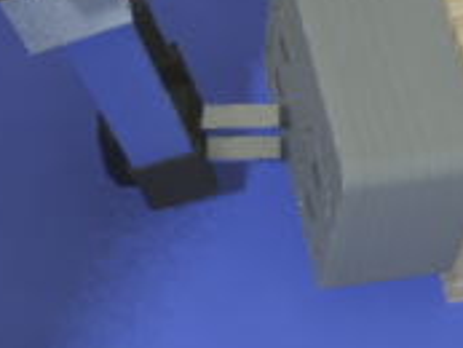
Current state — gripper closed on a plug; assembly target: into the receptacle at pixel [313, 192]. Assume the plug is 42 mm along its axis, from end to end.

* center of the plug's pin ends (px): (280, 133)
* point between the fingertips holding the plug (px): (173, 147)
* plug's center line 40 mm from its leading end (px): (111, 137)
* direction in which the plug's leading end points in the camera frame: [0.99, -0.01, -0.10]
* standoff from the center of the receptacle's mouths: 4 mm
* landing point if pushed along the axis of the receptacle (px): (296, 131)
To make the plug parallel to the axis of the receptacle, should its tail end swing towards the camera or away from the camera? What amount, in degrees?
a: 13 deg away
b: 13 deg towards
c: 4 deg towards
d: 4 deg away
b
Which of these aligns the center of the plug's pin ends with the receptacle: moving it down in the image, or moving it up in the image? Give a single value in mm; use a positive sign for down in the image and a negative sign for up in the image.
+14
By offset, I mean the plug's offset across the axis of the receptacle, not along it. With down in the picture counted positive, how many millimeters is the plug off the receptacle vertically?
-14 mm
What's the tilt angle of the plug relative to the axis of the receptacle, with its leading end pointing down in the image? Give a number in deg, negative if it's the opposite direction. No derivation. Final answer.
+6
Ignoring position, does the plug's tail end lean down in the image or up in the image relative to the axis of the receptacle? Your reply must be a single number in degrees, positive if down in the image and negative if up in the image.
-6
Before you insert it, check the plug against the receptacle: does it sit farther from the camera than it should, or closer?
Farther
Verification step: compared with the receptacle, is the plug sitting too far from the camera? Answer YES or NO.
YES
